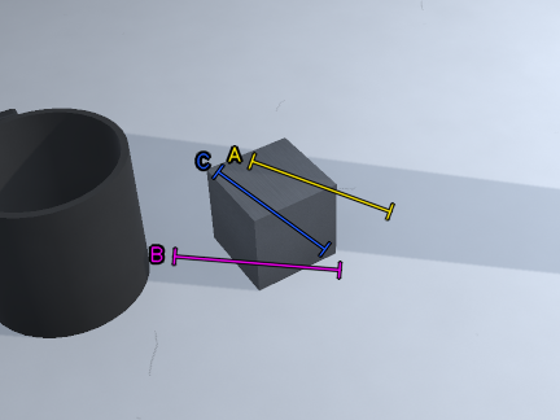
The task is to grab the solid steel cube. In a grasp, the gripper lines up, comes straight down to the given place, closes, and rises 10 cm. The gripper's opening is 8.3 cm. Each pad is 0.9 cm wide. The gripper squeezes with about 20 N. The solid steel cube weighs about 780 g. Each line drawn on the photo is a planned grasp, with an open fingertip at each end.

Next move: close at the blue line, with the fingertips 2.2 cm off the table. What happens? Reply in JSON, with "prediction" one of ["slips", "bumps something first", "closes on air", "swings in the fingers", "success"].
{"prediction": "success"}
